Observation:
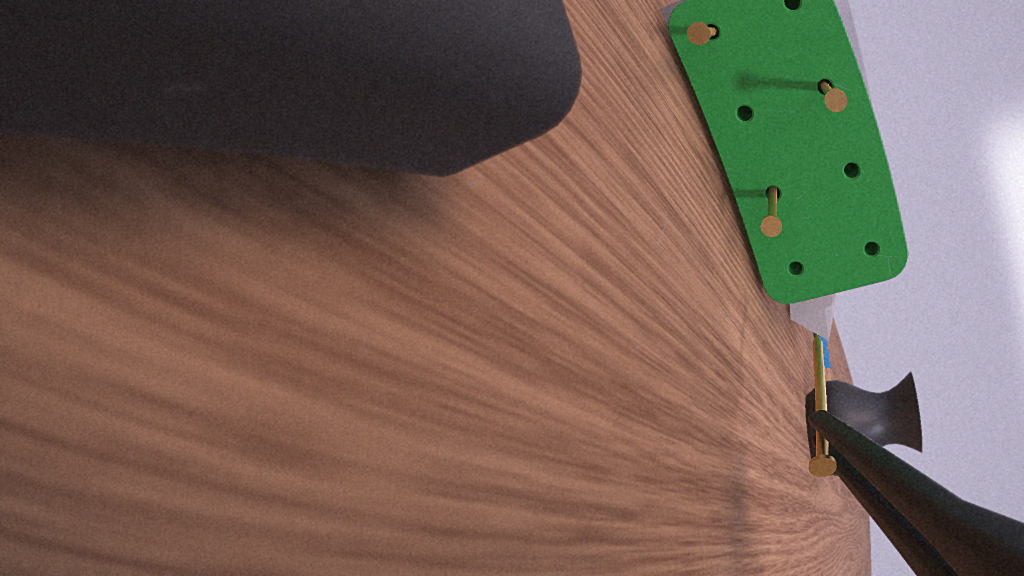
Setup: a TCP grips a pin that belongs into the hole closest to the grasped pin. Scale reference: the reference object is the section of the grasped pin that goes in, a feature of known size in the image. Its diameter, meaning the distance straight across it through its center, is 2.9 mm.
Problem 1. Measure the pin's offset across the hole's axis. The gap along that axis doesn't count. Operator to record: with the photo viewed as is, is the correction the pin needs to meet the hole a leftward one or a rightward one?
Leftward
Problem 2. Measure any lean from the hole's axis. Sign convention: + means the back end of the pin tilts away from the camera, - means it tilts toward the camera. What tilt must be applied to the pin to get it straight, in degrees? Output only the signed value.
-5.3
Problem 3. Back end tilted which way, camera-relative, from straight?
Away from the camera.
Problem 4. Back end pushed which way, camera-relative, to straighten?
Toward the camera.
